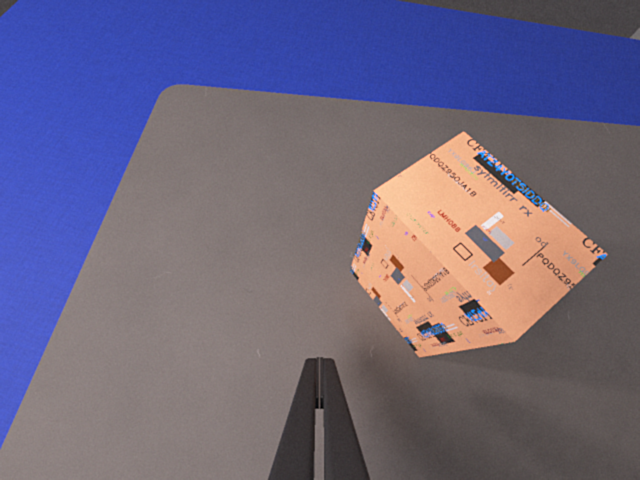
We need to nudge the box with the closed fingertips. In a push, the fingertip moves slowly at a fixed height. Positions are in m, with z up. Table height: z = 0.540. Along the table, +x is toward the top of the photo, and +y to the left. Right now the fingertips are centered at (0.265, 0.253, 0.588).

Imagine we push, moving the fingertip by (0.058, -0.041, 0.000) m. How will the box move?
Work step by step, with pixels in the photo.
The push goes from (319, 362) to (399, 244).
In the photo, it goes mostly up.
The center of mass is at (437, 265).
The push's line passes left of the center of mass.
Pushing up, left of the center of mass, turns it clockwise.
Answer: It slides, and turns clockwise by about 20° (seen from above).
